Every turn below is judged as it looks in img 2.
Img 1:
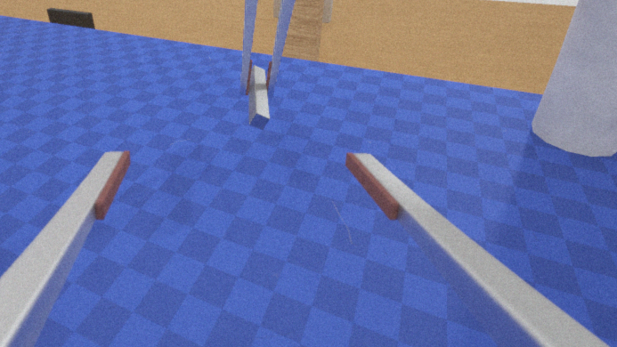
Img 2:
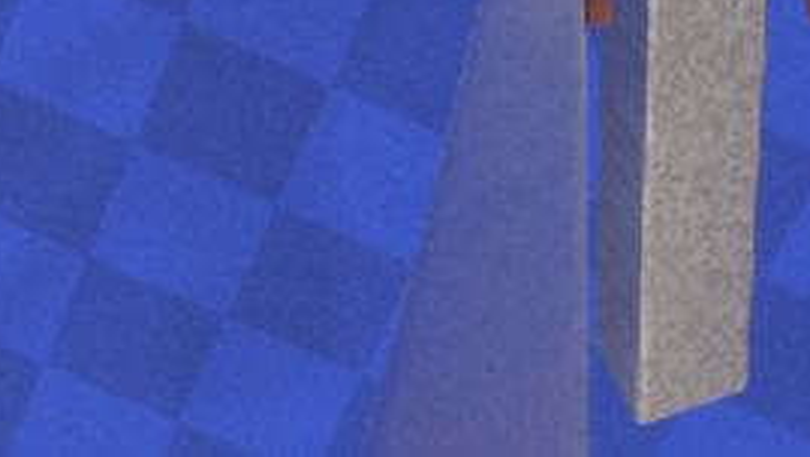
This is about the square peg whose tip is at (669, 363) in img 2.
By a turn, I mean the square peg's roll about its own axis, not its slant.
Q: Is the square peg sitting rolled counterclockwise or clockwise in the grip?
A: counterclockwise
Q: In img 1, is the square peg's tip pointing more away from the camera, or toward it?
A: toward
